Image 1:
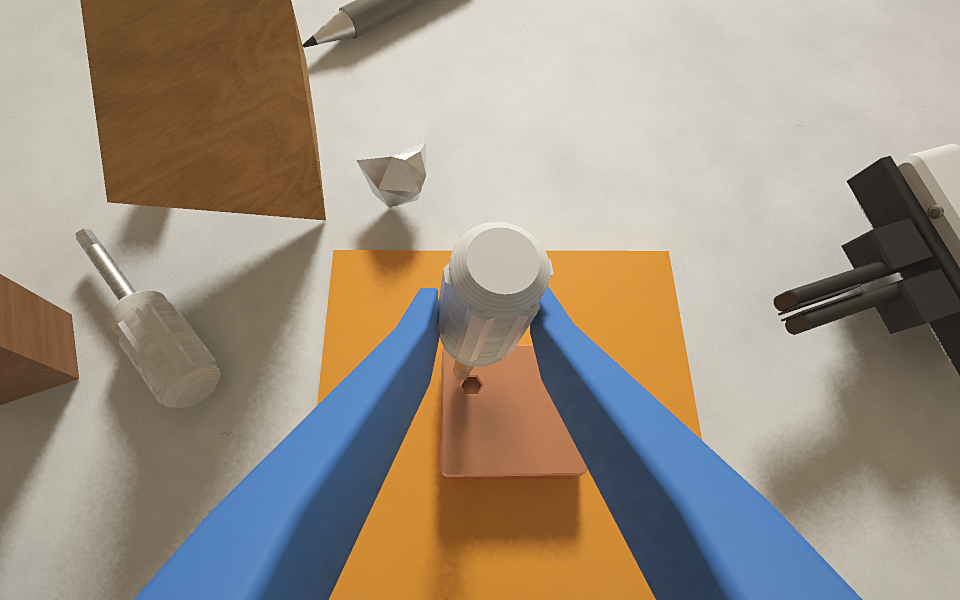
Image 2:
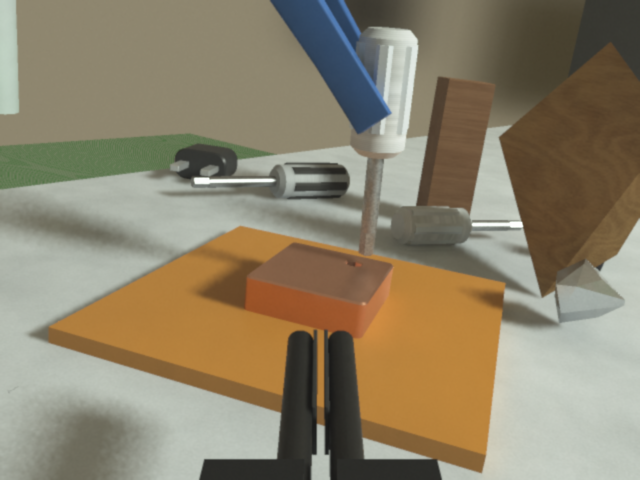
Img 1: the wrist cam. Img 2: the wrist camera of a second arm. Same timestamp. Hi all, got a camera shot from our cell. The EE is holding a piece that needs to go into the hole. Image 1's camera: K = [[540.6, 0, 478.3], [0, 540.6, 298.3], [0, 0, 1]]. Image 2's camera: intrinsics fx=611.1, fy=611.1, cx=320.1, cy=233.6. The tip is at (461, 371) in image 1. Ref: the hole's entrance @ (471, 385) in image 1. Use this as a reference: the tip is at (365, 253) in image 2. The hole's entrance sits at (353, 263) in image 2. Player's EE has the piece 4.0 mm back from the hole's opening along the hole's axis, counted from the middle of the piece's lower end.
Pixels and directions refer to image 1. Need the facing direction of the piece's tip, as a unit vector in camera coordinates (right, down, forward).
[-0.12, 0.38, 0.92]

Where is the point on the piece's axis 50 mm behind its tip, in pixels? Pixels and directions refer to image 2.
(378, 132)

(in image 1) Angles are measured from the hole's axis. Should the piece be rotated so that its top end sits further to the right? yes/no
no

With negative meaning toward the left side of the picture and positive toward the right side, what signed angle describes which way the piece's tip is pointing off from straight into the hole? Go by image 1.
-5°

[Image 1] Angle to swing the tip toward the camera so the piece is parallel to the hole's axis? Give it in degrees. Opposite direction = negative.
1

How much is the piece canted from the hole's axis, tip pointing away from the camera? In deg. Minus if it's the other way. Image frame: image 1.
1

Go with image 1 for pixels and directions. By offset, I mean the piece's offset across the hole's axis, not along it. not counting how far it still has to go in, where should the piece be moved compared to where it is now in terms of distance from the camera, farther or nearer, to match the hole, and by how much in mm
nearer, 4 mm

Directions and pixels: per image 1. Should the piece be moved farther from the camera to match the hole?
No

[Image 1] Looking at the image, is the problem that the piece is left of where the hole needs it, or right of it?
It's left of it.

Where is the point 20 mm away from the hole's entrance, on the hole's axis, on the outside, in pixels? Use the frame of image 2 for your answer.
(360, 216)

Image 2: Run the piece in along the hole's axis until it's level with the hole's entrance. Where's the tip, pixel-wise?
(364, 262)

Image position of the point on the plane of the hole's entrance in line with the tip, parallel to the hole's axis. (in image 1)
(461, 374)

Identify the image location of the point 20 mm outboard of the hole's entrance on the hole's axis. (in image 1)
(472, 369)
